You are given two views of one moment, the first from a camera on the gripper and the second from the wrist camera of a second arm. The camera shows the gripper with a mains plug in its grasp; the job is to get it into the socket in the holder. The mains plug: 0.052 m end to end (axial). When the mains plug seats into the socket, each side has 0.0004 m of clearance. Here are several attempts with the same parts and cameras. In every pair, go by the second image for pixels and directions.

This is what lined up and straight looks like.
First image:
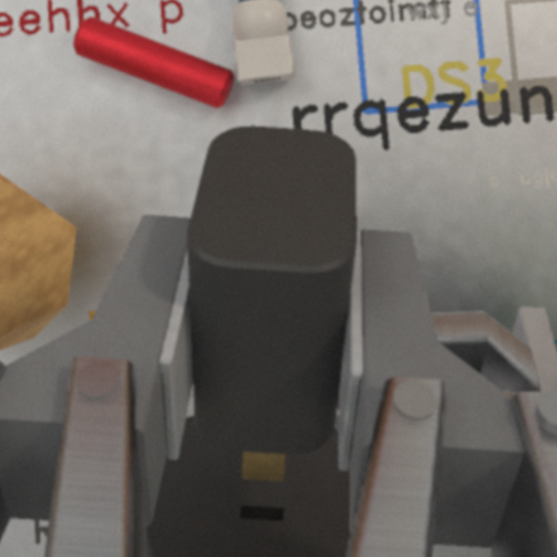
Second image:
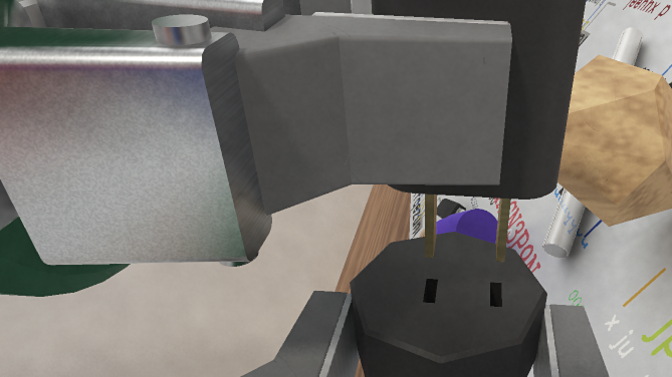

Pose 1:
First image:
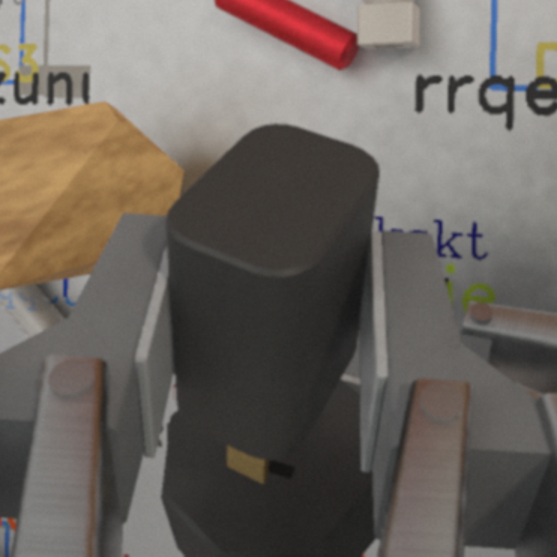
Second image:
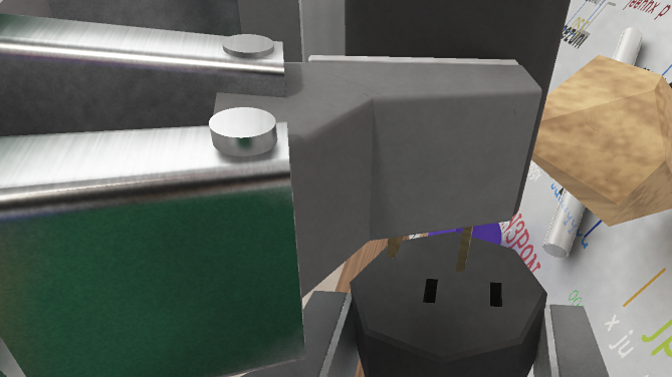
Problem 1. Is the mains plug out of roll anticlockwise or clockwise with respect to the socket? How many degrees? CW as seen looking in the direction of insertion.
Clockwise, 6 degrees
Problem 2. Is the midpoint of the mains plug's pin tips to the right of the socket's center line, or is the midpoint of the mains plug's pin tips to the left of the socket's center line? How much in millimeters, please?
Left, 6.7 mm
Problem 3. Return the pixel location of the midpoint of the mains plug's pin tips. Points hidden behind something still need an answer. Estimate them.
[428, 254]
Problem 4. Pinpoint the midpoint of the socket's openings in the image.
[463, 292]
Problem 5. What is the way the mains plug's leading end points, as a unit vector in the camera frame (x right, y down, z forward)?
[-0.13, 0.77, 0.63]

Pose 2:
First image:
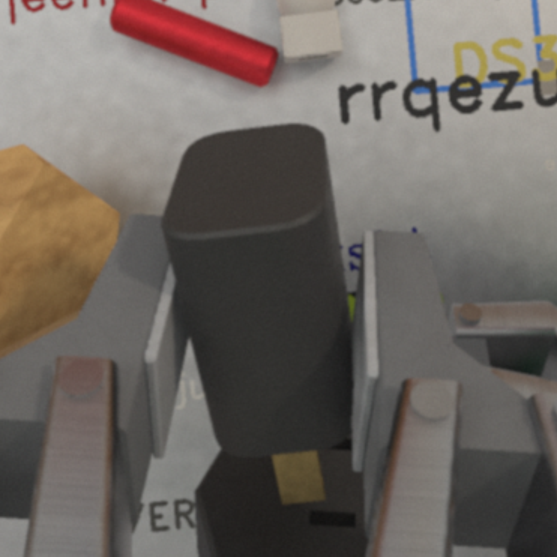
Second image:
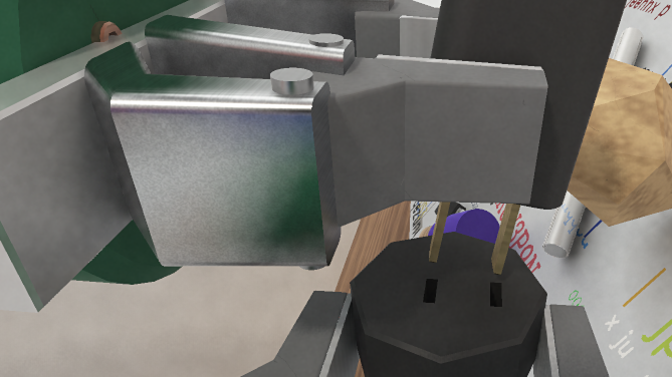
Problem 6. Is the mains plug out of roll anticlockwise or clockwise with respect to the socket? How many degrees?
Anticlockwise, 2 degrees
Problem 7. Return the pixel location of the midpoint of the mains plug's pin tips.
[464, 262]
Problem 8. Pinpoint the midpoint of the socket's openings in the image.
[463, 292]
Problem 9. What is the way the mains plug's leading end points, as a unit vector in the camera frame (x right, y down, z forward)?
[-0.22, 0.90, 0.39]

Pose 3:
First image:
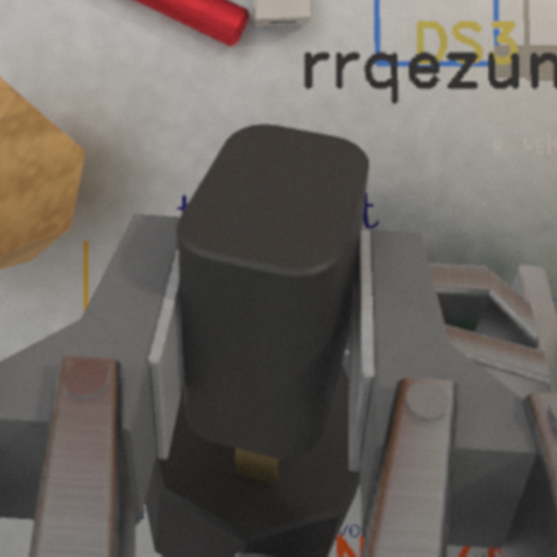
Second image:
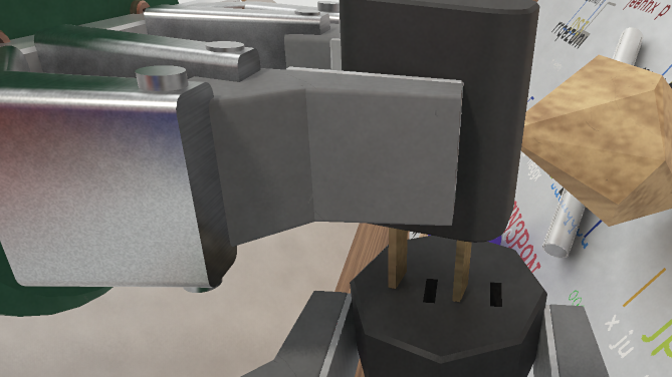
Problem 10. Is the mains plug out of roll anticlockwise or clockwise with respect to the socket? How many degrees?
Clockwise, 12 degrees
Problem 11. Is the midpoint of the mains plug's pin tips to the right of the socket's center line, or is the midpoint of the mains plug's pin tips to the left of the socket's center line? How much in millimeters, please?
Left, 6.7 mm
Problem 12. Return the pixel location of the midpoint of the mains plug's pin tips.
[428, 287]
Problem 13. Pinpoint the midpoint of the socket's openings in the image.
[463, 292]
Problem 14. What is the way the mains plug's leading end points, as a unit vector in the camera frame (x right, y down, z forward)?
[-0.07, 0.87, 0.48]

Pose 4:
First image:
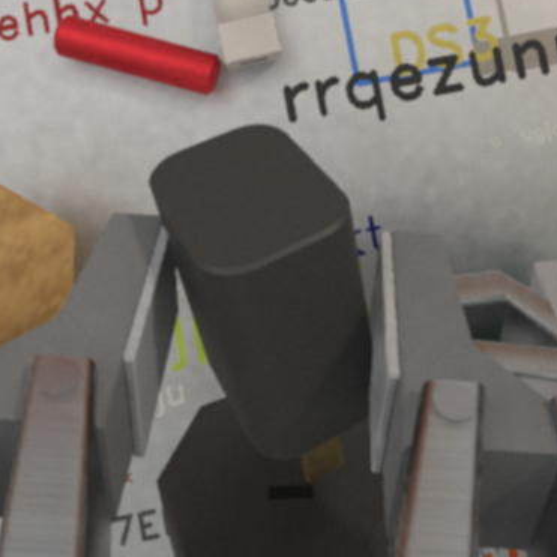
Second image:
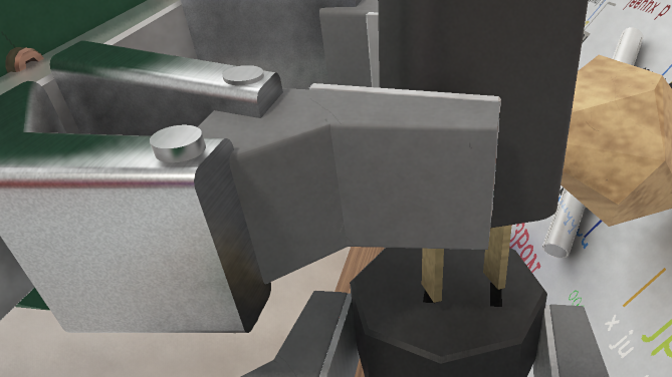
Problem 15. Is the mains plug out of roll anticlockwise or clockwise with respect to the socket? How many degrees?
Anticlockwise, 26 degrees
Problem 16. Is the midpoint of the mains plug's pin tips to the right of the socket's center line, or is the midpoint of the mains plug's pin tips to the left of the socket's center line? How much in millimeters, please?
0.0 mm
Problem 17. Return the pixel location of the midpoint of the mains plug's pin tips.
[463, 287]
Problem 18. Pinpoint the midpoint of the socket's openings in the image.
[463, 292]
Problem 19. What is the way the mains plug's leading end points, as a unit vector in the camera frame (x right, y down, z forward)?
[-0.05, 0.89, 0.46]

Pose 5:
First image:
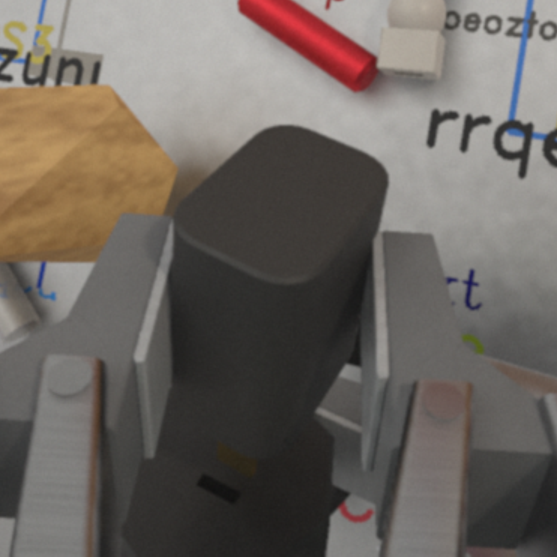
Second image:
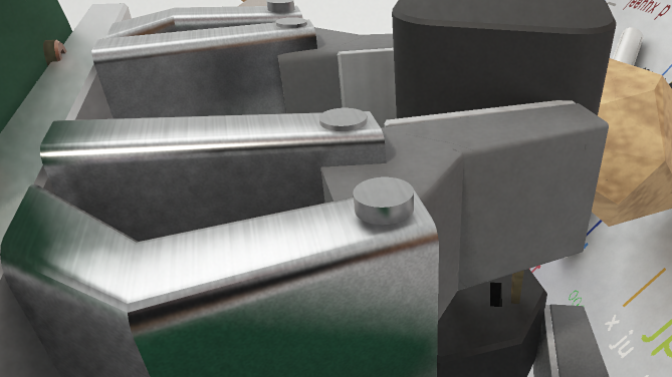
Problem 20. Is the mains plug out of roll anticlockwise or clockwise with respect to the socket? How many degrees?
Clockwise, 2 degrees
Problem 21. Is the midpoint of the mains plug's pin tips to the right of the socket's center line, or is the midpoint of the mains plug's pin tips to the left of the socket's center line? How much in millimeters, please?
Right, 3.5 mm
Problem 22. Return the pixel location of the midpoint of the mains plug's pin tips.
[481, 290]
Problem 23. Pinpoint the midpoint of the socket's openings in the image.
[463, 292]
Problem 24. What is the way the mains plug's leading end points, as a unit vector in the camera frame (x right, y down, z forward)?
[-0.03, 0.79, 0.62]
